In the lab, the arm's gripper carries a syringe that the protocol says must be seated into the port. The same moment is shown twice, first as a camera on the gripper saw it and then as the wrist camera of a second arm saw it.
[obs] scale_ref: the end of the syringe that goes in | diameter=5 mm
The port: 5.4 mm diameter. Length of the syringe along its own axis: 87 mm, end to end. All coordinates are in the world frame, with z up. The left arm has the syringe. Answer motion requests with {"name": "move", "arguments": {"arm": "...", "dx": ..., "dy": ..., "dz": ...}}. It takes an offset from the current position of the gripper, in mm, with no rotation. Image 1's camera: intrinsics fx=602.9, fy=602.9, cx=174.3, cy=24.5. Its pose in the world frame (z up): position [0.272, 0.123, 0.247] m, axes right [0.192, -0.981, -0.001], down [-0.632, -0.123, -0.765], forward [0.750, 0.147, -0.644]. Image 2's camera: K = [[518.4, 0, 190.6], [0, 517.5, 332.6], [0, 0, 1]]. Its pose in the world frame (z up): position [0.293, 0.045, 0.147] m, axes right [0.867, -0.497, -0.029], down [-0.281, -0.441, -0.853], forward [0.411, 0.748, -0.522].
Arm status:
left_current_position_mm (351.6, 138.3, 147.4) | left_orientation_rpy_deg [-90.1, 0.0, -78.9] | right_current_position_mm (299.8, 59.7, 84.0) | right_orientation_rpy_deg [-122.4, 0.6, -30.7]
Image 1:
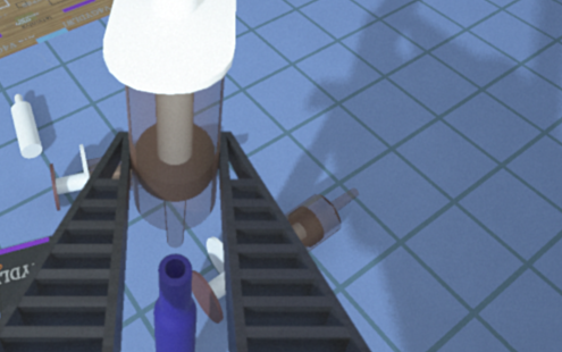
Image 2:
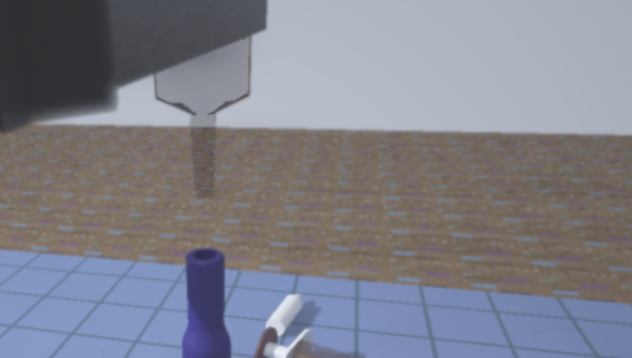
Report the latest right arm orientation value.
[-122.4, 0.6, -30.7]
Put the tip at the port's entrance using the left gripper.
{"name": "move", "arguments": {"arm": "left", "dx": -0.1, "dy": 0.0, "dz": -13.3}}
